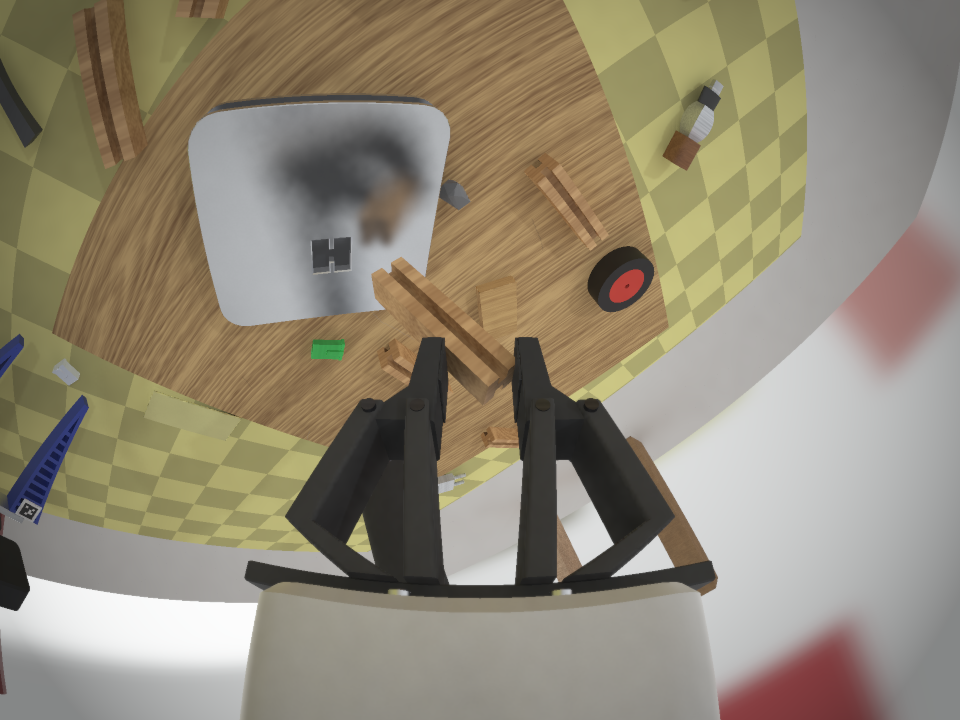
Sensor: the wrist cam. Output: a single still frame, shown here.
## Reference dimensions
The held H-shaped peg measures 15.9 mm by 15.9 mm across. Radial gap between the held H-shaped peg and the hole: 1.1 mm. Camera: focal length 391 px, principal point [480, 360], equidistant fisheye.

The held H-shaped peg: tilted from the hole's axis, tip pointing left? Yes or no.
yes

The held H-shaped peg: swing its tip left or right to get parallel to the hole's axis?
right

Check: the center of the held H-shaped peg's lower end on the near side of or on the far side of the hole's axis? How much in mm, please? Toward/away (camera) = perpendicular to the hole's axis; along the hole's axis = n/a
far side, 5.4 mm

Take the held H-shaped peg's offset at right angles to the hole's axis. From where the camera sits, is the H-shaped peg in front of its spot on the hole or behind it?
behind

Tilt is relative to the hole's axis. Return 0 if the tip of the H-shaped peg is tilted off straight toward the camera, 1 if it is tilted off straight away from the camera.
0

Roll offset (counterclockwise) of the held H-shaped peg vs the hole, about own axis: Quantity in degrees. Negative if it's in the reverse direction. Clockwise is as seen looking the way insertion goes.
12

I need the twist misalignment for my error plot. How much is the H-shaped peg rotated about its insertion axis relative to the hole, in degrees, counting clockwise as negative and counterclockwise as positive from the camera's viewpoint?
12°

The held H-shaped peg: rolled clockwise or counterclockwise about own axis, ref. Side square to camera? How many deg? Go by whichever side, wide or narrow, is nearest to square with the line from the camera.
clockwise, 26°

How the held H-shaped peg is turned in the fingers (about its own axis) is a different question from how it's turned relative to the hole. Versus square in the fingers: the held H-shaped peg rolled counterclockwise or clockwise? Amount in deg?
clockwise, 9°
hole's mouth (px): [331, 256]
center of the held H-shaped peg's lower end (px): [387, 277]
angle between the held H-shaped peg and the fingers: 48°
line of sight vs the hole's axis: 33°
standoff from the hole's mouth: 19.7 mm
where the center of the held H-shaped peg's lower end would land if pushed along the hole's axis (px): [380, 253]
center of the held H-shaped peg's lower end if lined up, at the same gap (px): [335, 281]
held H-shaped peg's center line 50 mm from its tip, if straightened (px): [415, 362]
